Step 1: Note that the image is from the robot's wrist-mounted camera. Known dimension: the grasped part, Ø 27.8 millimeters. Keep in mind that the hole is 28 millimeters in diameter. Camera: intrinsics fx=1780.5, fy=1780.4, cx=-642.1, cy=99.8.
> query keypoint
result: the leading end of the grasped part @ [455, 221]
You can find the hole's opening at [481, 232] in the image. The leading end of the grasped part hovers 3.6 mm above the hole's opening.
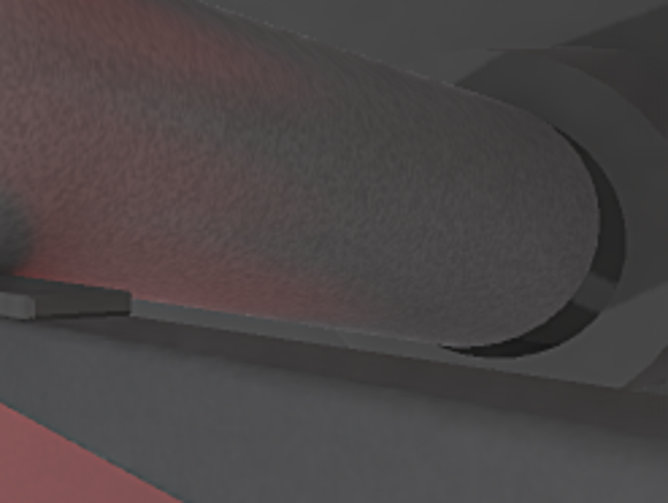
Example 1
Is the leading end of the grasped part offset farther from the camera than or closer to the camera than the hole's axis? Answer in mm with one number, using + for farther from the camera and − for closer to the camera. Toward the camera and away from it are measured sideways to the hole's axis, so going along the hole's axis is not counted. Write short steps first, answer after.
Tip at [455, 221], hole at [481, 232]
Gap along the axis ≈ 3.6 mm
Pushed straight in, it lands at [470, 219]
Its miss has a component of 7.4 px farther from the camera
Scale that way ≈ 9.6 px/mm
Offset = 7.4 / 9.6 = 0.8 mm
Answer: 0.8

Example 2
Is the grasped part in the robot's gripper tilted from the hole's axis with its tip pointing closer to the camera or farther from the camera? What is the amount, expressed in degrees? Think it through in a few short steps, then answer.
Tip at [455, 221]
50 mm back along its center line: [213, 163]
If it were straight, that would be at [209, 253]
The difference has a component of 18.1 px closer to the camera
At about 10.07 px/mm, that's 18.1 / 10.07 = 1.8 mm
Its back end leans asin(1.8 / 50) = 2° that way, so its tip points farther from the camera
Answer: 2° farther

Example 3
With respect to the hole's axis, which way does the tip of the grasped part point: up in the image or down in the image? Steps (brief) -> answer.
Tip at [455, 221]
50 mm back along its center line: [213, 163]
If it were straight, that would be at [209, 253]
The difference has a component of 88.8 px up in the image
At about 10.65 px/mm, that's 88.8 / 10.65 = 8.3 mm
Its back end leans asin(8.3 / 50) = 10° that way, so its tip points down in the image
Answer: down

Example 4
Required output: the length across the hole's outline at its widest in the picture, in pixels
277

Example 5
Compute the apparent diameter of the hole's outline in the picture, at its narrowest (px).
247

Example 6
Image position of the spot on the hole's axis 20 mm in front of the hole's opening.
[394, 244]

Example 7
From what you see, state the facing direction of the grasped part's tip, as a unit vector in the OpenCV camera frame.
[0.81, 0.15, 0.57]

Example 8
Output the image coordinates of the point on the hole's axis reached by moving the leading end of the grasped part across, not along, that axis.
[466, 234]
